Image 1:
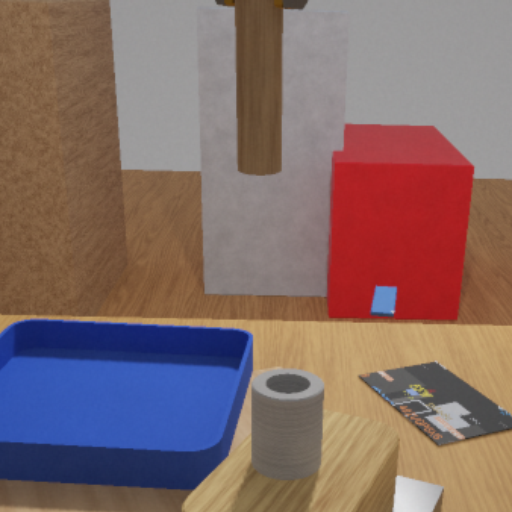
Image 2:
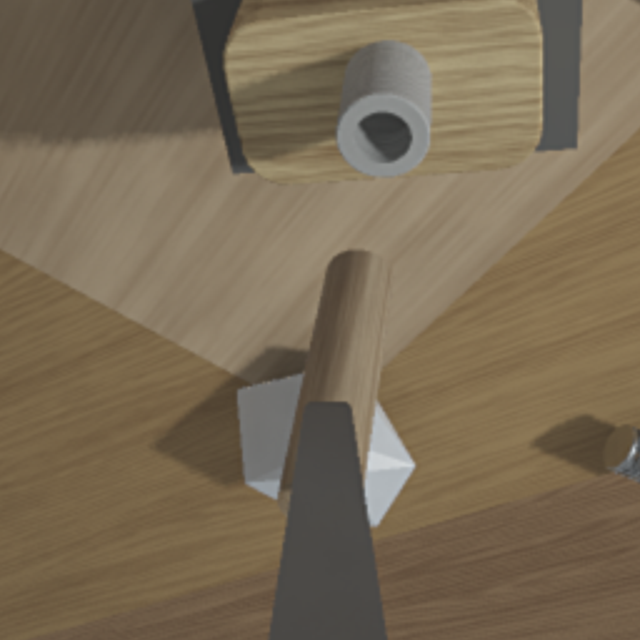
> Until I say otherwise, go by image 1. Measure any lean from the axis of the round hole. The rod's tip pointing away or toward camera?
away
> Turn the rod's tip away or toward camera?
toward
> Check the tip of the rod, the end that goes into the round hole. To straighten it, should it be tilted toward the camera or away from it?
Toward the camera
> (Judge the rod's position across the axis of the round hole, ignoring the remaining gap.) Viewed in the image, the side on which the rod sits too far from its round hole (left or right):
Left
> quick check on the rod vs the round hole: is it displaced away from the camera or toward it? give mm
away from the camera, 3.1 mm
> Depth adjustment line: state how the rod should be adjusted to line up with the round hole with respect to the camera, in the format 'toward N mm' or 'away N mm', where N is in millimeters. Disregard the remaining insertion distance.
toward 3.1 mm
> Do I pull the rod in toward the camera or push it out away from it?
Pull it in toward the camera, 3.1 mm.
